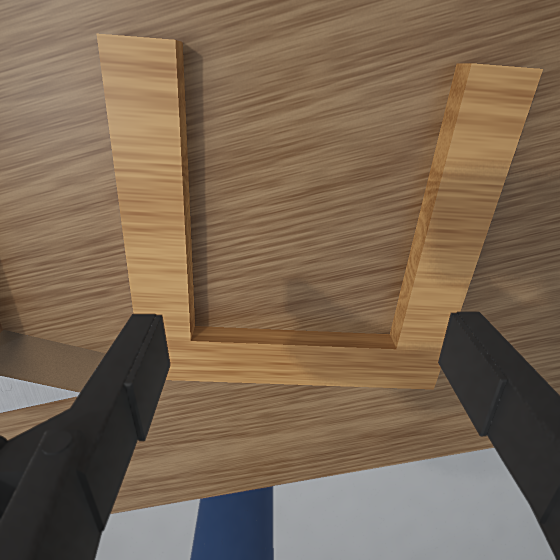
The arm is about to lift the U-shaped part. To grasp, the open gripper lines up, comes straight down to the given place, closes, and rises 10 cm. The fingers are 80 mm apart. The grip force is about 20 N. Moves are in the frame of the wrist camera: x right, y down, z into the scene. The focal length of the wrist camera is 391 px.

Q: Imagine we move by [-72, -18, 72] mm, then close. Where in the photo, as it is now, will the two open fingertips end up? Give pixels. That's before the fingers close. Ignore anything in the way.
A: [58, 277] and [228, 276]

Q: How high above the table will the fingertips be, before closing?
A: 8 mm

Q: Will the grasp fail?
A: No
